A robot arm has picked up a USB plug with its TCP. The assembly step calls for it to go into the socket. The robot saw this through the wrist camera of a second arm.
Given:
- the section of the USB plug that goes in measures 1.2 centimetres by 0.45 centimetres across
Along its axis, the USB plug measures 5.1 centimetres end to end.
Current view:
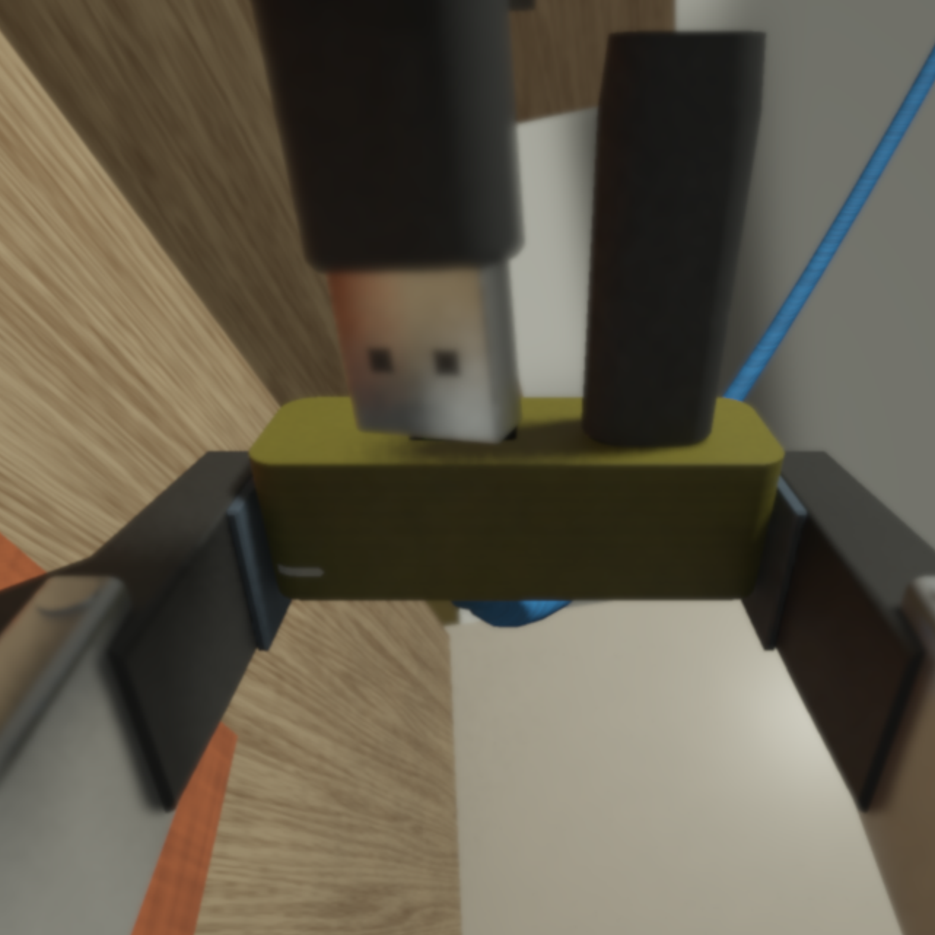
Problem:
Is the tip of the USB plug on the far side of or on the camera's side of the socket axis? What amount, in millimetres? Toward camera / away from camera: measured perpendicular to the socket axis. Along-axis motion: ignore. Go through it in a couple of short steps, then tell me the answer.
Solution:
Tip at (439, 426), socket at (463, 431)
Gap along the axis ≈ 12.6 mm
Pushed straight in, it lands at (447, 563)
Its miss has a component of 127.6 px towards the camera
Scale that way ≈ 4.74 px/mm
Offset = 127.6 / 4.74 = 26.9 mm
Answer: Camera's side, 26.9 mm
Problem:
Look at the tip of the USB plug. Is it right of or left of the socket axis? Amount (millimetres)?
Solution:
Left, 2.3 mm
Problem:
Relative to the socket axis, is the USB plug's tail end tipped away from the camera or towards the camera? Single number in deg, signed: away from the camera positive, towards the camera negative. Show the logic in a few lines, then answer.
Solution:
If it were straight, the USB plug would be seen about 66° from end-on
It's seen about 70° from end-on
Its tail end leans 70 - 66 = 4° away from the camera, so its tip points towards the camera
Answer: 4
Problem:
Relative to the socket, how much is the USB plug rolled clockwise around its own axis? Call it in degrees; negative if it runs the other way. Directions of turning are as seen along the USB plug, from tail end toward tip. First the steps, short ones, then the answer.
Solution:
Across its tip, its midline runs from (372, 421) to (511, 432)
Matched to the socket, that would run from (360, 432) to (517, 420)
So it's rolled about 22° clockwise
Answer: 22
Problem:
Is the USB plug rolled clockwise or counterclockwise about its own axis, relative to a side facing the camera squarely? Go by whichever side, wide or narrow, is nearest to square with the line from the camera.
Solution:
Clockwise
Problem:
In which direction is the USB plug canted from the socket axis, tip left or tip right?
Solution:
Right
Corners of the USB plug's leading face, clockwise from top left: (356, 432), (386, 411), (523, 421), (499, 444)
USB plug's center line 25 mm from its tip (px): (383, 30)
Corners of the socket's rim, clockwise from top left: (413, 422), (516, 422), (516, 440), (407, 440)
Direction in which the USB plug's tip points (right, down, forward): [0.08, 0.88, 0.47]
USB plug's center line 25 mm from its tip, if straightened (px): (414, 26)
